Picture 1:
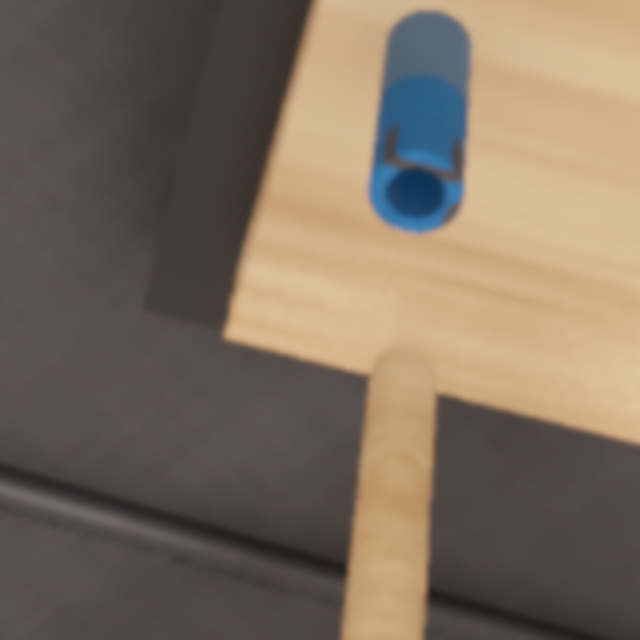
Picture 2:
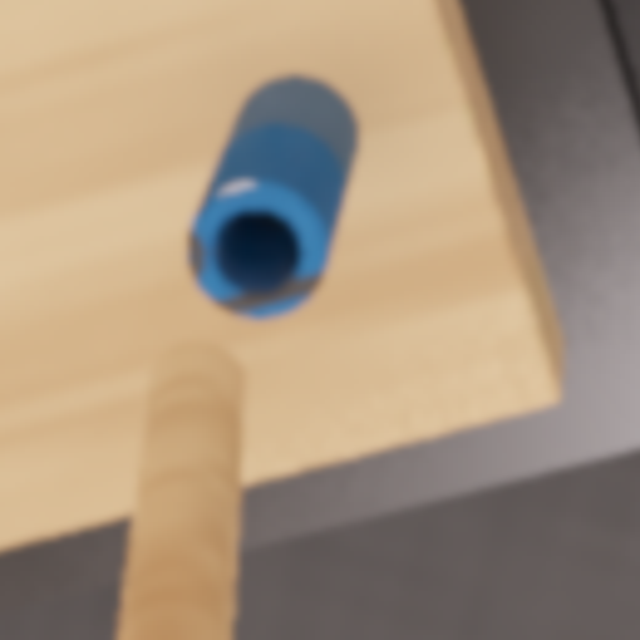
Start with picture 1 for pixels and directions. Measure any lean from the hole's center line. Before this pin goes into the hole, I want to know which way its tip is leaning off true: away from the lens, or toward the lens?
Away from the lens
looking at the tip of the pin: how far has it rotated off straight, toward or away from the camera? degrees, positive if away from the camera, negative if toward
+9°
